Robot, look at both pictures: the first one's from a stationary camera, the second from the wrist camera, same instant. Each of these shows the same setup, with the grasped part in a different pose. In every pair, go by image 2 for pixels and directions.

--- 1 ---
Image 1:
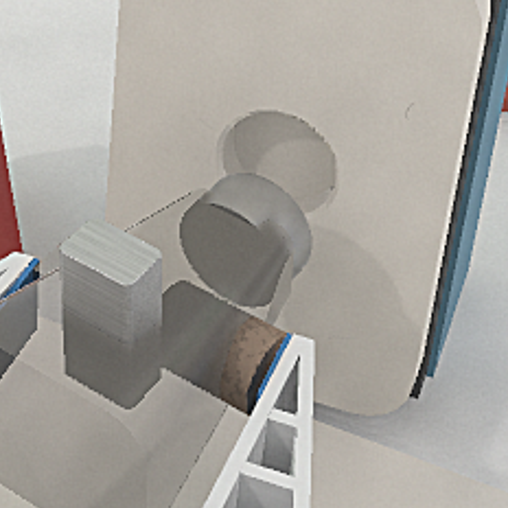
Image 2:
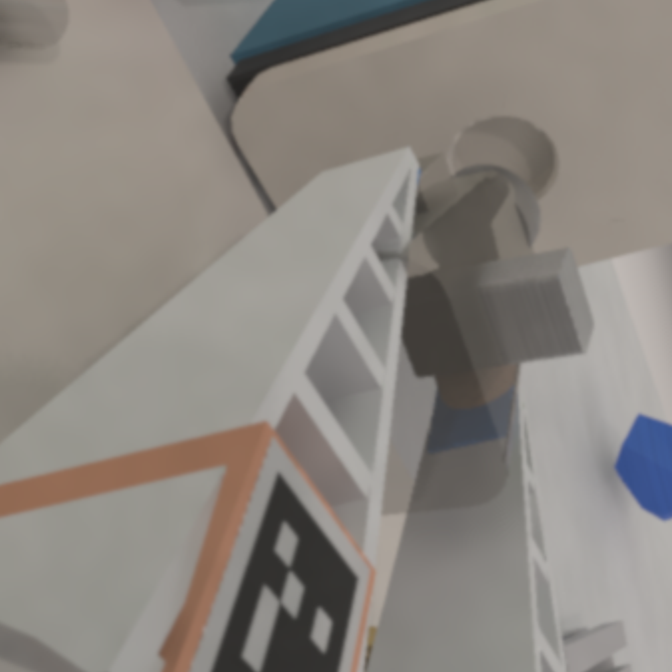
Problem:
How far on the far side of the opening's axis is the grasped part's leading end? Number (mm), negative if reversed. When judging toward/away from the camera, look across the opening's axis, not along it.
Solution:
+3

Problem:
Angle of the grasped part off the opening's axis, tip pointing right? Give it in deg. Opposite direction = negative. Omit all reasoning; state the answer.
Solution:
+13

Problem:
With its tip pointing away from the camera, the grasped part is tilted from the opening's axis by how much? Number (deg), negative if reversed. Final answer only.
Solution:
+10
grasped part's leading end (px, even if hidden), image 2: (490, 211)
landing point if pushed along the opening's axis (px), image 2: (494, 174)

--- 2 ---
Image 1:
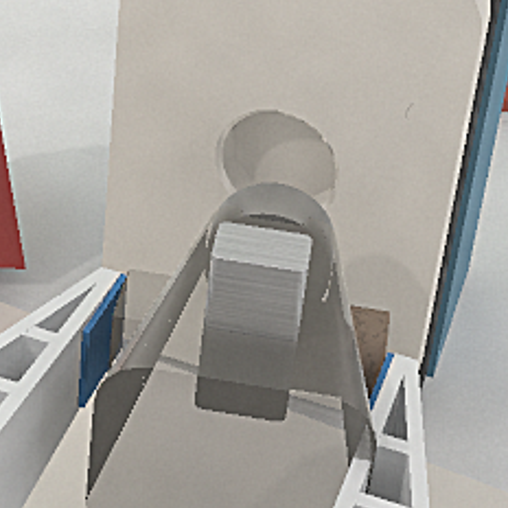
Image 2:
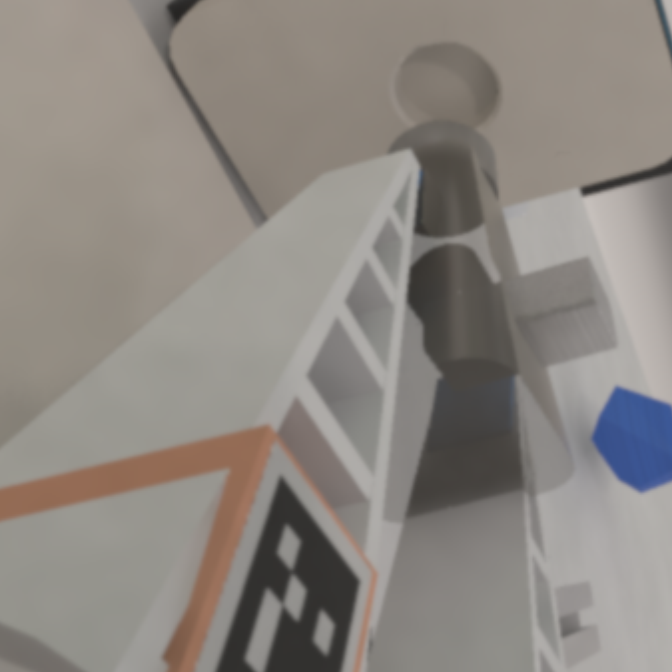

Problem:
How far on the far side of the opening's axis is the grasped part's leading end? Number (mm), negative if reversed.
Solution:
+5

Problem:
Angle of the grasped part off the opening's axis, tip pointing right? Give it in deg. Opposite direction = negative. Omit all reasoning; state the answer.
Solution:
-8

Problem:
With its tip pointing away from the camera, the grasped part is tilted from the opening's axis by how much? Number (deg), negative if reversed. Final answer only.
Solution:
-8
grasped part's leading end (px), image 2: (441, 160)
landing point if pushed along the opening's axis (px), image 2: (451, 114)

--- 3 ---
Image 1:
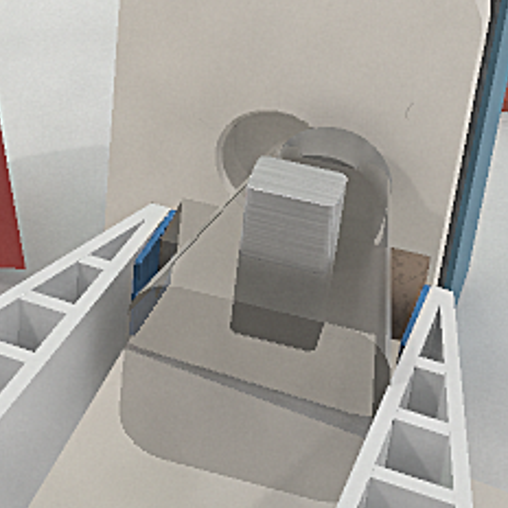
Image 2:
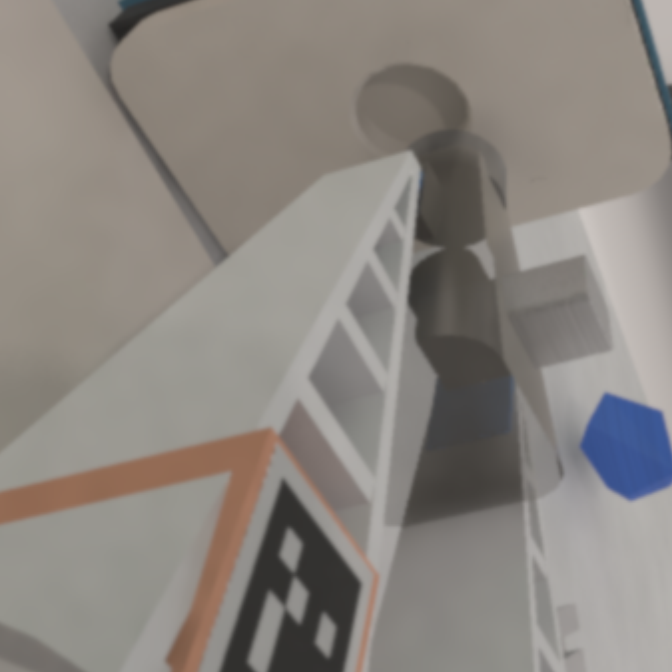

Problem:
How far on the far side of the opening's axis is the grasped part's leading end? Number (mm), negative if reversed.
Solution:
+7

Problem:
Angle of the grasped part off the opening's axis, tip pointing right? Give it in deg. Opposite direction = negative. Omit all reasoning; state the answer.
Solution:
-2

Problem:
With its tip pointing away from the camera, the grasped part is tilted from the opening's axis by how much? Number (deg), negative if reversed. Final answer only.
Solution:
-3
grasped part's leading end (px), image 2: (452, 171)
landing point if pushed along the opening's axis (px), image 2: (455, 157)

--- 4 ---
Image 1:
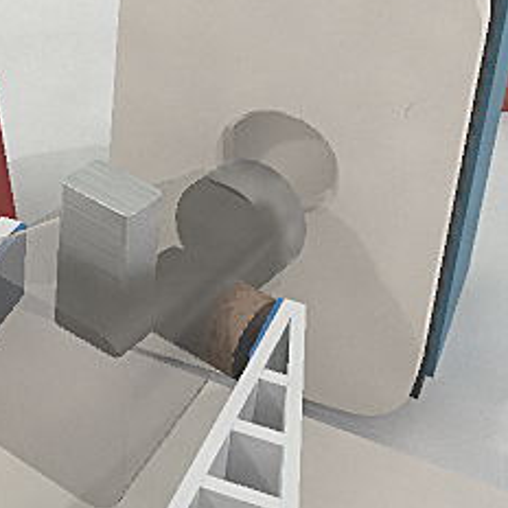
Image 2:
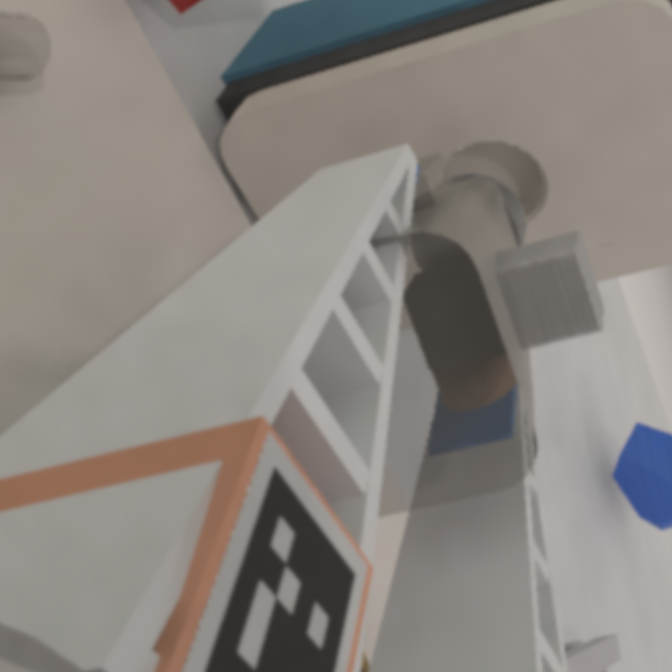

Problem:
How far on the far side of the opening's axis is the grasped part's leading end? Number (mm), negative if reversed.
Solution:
+2

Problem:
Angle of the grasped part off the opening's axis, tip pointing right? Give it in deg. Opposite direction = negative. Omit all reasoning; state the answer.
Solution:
+7

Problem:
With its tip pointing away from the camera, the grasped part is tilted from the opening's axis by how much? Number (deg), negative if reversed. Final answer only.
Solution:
+16
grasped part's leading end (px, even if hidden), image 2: (474, 222)
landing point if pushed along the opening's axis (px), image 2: (479, 192)

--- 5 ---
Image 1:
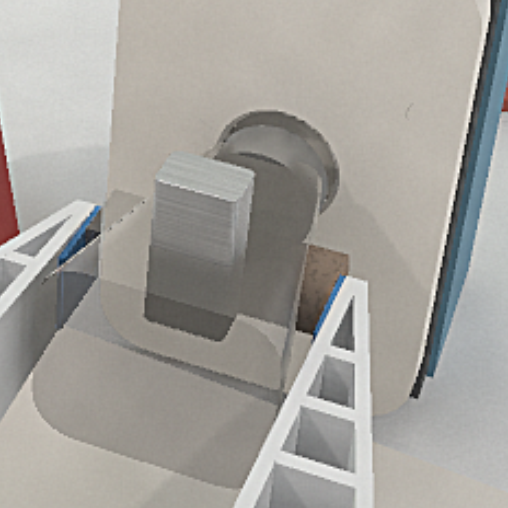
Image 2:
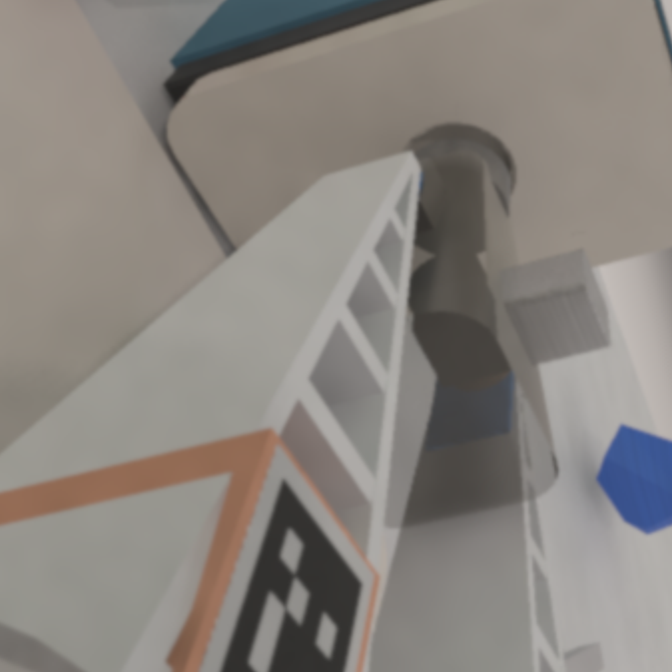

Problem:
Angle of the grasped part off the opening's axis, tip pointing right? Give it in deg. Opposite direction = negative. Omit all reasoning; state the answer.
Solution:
0

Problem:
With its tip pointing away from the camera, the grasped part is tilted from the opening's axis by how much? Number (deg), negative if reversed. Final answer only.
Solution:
0
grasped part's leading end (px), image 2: (457, 181)
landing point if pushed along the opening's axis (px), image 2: (458, 174)
